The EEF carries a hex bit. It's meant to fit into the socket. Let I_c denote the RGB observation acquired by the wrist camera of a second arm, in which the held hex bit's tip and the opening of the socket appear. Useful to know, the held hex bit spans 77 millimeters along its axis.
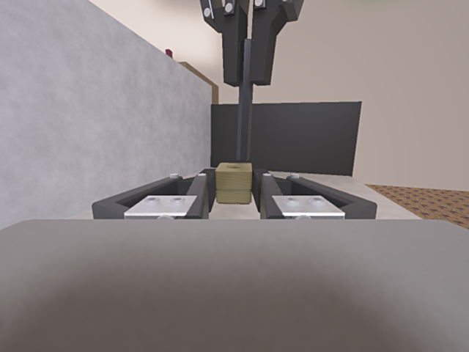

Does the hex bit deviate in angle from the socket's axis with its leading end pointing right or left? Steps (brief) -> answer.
Leading end at (243, 160)
50 mm back along its center line: (246, 86)
If it were straight, that would be at (243, 86)
The difference has a component of 2.7 px right
At about 1.49 px/mm, that's 2.7 / 1.49 = 1.8 mm
Its rear end leans asin(1.8 / 50) = 2° that way, so its leading end points left
Final answer: left
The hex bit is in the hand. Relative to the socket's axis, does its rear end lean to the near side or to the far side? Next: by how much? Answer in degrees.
far side, 1°
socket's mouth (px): (234, 166)
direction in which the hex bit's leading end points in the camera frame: [-0.03, 0.97, 0.24]
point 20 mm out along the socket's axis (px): (234, 138)
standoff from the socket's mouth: 3.5 mm
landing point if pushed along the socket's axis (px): (243, 164)
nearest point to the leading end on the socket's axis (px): (234, 161)
